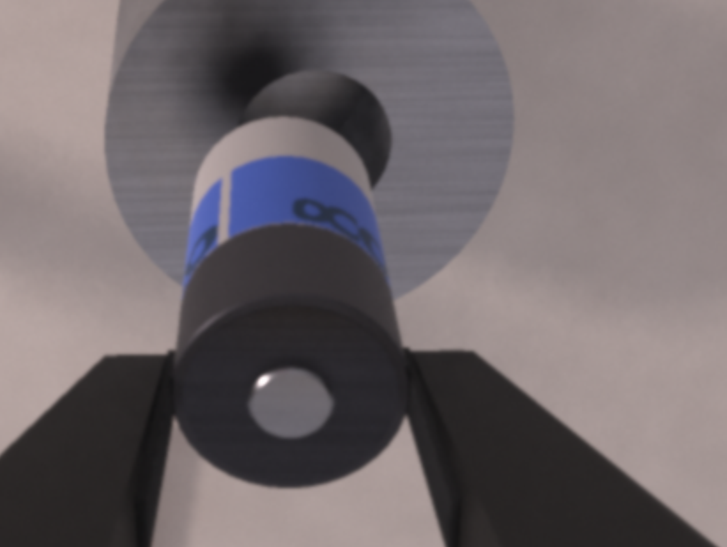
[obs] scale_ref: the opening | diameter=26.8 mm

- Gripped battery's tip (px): (282, 199)
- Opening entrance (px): (313, 147)
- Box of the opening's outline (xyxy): [234, 70, 391, 218]
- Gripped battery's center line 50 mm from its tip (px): (290, 398)
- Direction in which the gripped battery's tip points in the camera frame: [-0.01, -0.52, 0.86]
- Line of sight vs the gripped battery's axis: 25 degrees
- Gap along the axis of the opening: 0.0253 m
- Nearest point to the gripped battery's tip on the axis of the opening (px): (333, 213)
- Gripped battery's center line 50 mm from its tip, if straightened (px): (325, 397)
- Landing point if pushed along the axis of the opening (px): (267, 134)
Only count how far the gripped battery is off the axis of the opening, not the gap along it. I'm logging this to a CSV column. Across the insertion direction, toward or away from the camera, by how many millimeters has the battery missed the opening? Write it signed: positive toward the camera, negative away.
4.4
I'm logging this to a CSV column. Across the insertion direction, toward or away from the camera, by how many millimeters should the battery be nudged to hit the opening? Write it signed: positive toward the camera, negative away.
-4.4
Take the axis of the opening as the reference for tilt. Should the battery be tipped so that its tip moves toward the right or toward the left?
Its tip should move toward the left.
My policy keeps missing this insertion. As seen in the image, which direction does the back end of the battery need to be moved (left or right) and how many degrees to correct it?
Right, 4 degrees
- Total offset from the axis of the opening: 0.0081 m
